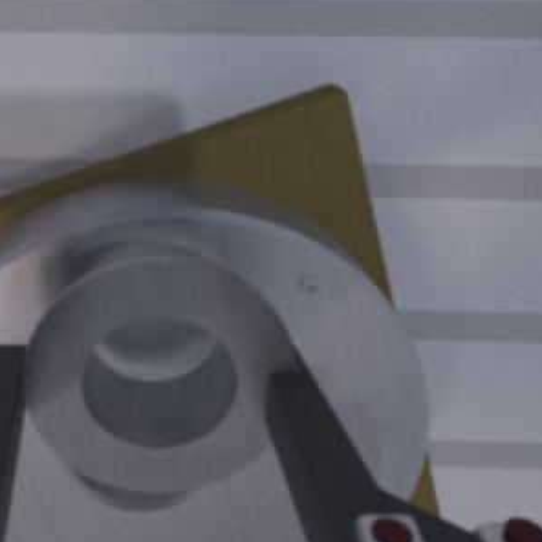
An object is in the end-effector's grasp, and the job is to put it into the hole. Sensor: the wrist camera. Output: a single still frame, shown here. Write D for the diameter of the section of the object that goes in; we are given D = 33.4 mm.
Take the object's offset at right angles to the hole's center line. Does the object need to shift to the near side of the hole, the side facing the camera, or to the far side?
far
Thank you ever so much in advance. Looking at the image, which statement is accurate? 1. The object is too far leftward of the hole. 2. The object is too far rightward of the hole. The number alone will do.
2
